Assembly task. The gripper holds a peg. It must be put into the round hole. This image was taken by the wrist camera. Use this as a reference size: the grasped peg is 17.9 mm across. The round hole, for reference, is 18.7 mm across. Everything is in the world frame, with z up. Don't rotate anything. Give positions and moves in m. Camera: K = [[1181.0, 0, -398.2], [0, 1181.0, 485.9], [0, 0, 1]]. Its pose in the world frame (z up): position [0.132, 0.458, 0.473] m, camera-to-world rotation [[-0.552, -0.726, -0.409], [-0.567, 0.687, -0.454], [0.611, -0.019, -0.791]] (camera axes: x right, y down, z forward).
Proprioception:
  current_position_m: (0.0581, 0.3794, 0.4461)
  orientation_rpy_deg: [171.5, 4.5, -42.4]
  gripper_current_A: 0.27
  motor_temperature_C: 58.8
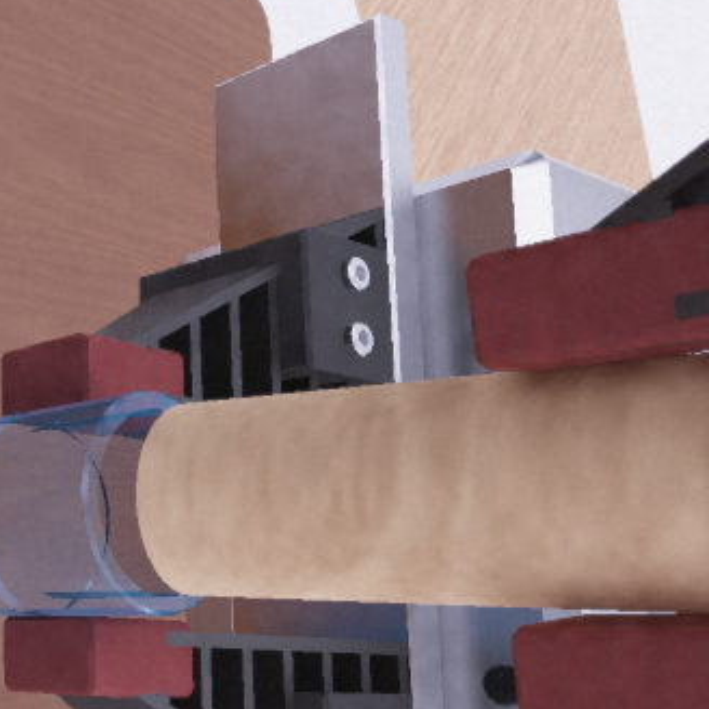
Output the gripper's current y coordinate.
0.3794
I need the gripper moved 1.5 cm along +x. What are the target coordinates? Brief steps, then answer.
Now at (0.0581, 0.3794, 0.4461)
Move by (0.0150, 0.0000, 0.0000)
x: 0.0581 + 0.0150 = 0.0731
y: 0.3794 + 0.0000 = 0.3794
z: 0.4461 + 0.0000 = 0.4461
Answer: (0.0731, 0.3794, 0.4461)
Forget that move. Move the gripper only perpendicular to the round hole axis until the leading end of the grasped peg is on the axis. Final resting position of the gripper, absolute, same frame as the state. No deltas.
(0.0560, 0.3770, 0.4466)
